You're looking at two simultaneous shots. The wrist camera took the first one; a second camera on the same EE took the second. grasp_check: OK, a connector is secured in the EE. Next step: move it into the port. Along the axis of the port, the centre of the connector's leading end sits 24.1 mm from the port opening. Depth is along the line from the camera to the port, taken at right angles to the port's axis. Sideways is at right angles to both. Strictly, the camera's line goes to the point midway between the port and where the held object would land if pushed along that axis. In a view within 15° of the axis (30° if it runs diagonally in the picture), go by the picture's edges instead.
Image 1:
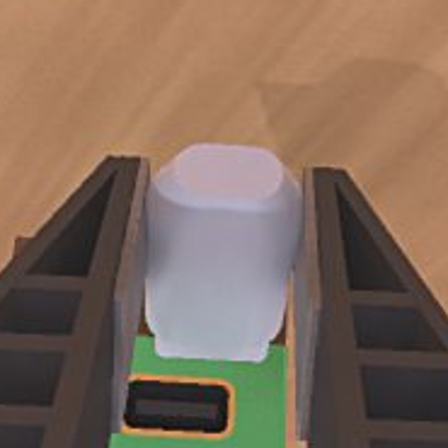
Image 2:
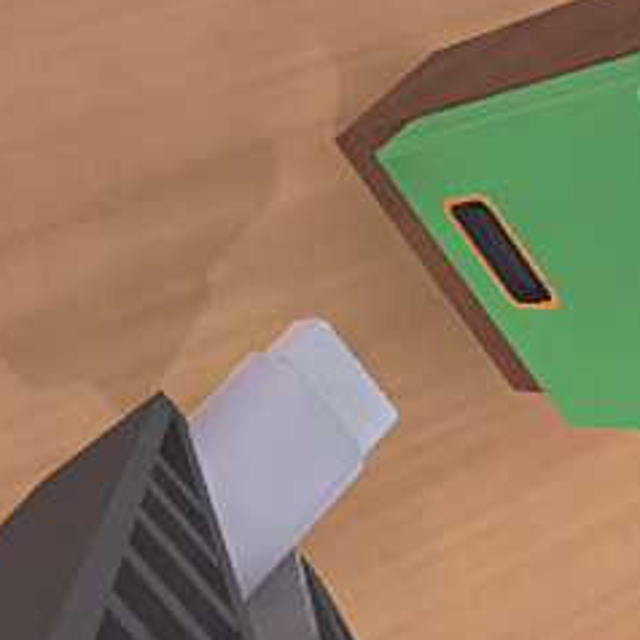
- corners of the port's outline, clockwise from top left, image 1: (127, 378), (230, 385), (227, 434), (122, 428)
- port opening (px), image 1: (177, 406)
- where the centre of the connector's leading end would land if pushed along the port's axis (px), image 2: (486, 230)
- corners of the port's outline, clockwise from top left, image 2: (445, 205), (483, 198), (556, 301), (516, 304)
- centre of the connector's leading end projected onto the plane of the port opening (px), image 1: (199, 410)
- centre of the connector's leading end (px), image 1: (212, 335)
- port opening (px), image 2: (500, 252)
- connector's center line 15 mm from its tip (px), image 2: (255, 466)

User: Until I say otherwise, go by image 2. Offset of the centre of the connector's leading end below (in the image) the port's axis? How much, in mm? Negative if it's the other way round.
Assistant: -2.8

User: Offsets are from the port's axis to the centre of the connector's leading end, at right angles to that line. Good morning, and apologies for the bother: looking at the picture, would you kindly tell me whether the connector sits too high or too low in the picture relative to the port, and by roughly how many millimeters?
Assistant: Too high, by 2.8 mm
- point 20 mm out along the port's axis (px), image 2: (386, 366)
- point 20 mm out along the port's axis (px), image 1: (185, 344)
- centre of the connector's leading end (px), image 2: (347, 367)
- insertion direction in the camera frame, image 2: [0.71, -0.59, 0.38]
